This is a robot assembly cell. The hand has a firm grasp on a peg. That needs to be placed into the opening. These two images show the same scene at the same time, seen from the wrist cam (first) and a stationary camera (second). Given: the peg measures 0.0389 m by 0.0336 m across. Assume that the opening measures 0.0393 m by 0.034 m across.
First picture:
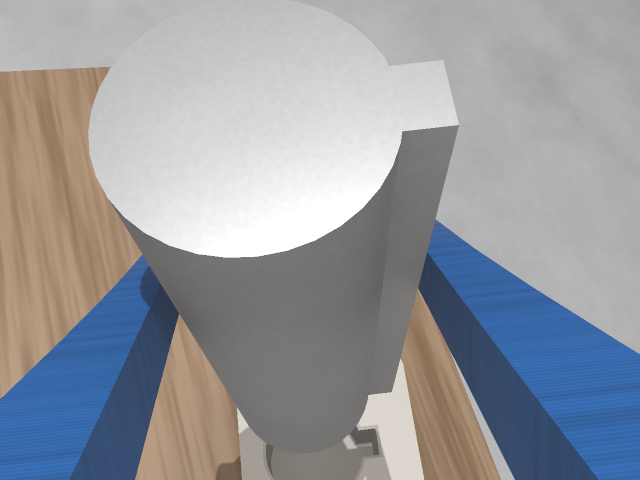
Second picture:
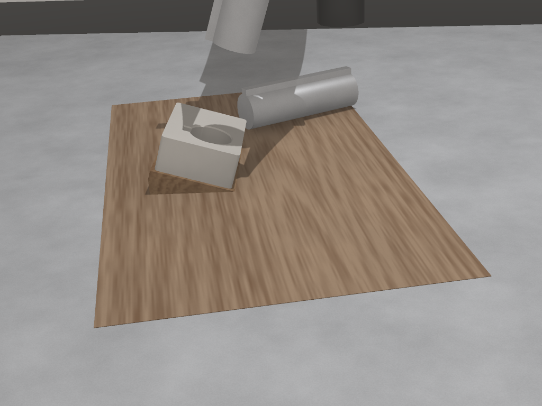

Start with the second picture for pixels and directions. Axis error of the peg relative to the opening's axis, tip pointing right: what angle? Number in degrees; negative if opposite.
-1
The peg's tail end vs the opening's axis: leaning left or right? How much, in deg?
1 degree right
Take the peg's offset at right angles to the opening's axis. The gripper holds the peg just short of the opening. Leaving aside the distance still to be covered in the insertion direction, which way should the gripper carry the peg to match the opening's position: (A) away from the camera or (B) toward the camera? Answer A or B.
A
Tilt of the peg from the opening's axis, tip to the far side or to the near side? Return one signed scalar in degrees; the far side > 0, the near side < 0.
-1
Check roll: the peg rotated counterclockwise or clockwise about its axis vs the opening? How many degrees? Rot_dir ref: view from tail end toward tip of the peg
1 degree clockwise
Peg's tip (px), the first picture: [303, 385]
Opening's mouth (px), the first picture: [314, 449]
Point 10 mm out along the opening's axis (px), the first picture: [313, 443]
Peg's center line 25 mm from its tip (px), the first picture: [297, 357]
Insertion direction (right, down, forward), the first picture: [0.01, 0.45, 0.89]
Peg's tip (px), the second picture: [233, 45]
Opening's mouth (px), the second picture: [211, 134]
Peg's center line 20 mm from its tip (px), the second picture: [240, 20]
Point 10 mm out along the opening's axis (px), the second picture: [213, 123]
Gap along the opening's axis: 75 mm
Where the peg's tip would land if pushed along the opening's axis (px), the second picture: [212, 135]
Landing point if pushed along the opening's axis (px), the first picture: [310, 442]
